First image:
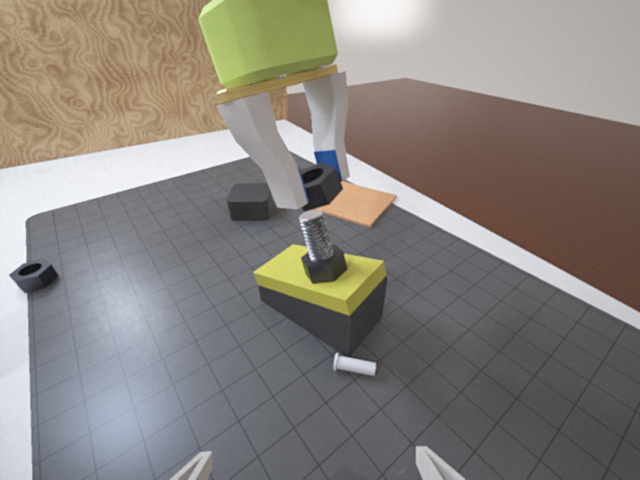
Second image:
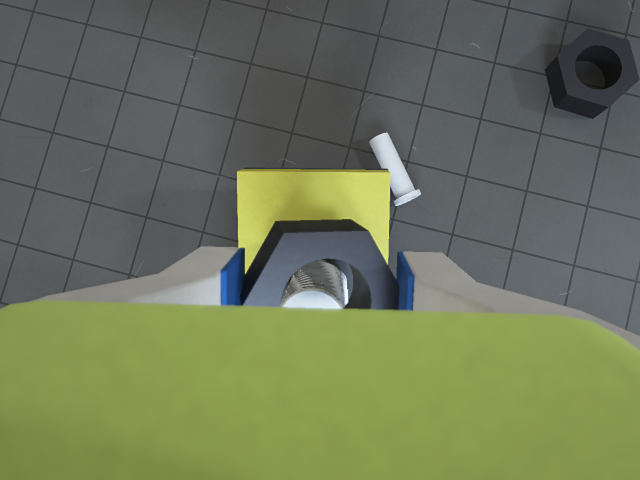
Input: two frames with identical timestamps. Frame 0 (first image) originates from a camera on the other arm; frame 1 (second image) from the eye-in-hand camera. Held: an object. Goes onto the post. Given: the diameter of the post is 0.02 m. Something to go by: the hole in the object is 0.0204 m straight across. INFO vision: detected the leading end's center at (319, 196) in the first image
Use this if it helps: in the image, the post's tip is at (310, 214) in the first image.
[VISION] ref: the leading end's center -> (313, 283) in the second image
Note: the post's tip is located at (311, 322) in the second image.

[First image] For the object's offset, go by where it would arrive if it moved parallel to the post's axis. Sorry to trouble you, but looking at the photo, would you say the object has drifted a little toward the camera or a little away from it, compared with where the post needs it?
toward
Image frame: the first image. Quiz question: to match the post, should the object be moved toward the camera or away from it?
Away from it
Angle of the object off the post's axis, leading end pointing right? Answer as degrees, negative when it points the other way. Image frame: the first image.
10
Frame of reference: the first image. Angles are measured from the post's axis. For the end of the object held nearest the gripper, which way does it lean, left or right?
left
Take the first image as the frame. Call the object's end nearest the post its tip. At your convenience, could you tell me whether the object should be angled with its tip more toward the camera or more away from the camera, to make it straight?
Toward
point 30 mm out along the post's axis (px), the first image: (300, 177)
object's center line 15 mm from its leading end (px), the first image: (311, 178)
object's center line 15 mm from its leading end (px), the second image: (324, 301)
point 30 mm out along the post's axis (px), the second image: (303, 364)
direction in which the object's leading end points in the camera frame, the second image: [-0.18, -0.19, 0.97]
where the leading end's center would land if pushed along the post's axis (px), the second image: (316, 268)
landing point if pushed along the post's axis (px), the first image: (324, 216)
